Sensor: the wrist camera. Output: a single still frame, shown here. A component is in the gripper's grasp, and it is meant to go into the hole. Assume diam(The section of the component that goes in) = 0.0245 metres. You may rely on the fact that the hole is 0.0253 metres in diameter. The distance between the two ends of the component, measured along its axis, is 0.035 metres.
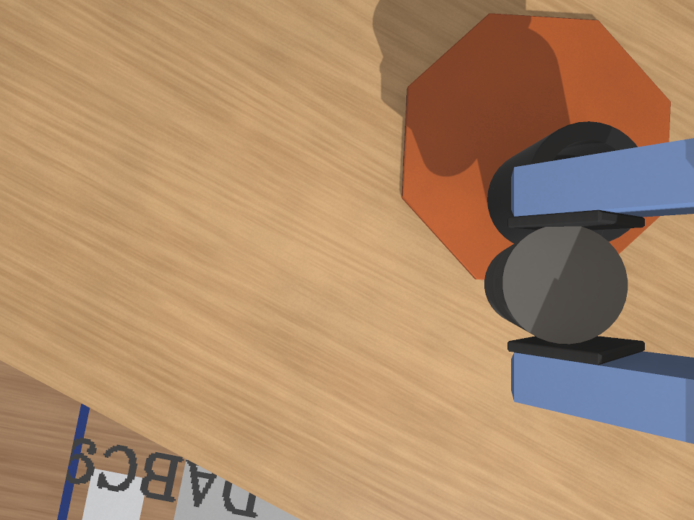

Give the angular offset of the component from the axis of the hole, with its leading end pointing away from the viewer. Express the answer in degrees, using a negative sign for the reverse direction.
+7.9

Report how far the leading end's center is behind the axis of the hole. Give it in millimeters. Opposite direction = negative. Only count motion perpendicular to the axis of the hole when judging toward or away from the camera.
-24

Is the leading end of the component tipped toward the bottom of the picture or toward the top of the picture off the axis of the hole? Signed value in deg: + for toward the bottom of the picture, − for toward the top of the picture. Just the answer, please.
+3.7

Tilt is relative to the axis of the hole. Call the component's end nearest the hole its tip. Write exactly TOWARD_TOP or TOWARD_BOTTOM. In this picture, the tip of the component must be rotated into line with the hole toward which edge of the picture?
TOWARD_TOP
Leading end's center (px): [525, 284]
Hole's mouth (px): [589, 183]
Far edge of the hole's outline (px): [631, 177]
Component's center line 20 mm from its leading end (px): [545, 284]
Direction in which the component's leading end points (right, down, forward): [0.12, 0.05, 0.99]
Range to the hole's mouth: 16.4 cm
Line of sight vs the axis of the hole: 28.9°
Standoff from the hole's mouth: 3 mm
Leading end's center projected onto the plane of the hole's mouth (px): [521, 284]
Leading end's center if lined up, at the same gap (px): [594, 181]
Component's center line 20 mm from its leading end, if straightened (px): [557, 287]
